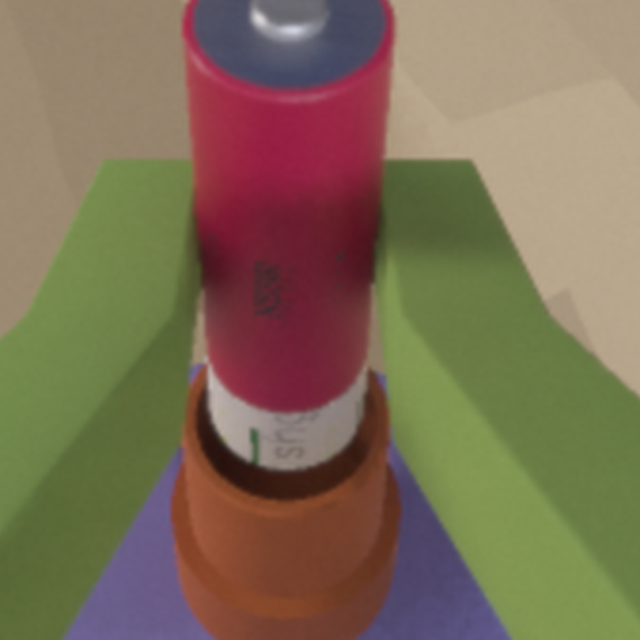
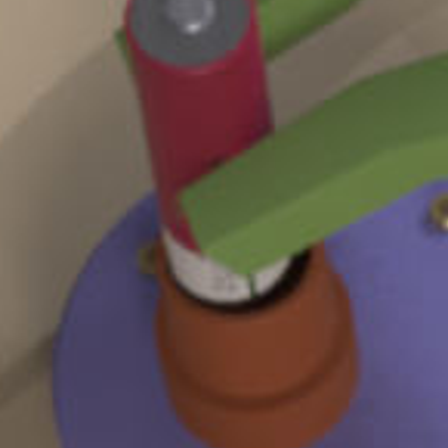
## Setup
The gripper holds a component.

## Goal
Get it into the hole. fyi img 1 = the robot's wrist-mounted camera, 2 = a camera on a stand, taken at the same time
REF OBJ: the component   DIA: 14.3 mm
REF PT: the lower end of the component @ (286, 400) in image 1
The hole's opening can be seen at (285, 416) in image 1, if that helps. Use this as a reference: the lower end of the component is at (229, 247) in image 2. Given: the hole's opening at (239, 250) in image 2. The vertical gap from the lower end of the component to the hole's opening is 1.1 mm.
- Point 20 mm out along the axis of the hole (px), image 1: (286, 292)
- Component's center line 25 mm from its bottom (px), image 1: (287, 241)
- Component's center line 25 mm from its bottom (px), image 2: (210, 135)
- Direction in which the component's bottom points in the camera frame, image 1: [0.00, 0.68, 0.73]
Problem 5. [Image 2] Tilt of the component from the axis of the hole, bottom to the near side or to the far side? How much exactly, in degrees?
0.2° to the near side
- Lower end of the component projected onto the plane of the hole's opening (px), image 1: (286, 406)
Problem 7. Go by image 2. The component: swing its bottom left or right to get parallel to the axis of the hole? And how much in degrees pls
0.7° right
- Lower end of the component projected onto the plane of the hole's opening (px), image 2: (230, 252)
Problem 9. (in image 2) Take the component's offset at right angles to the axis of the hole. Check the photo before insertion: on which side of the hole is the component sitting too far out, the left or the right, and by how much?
The left, 1 mm
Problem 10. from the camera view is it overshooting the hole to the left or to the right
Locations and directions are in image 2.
to the left
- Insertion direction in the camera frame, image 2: [0.01, 0.53, 0.85]
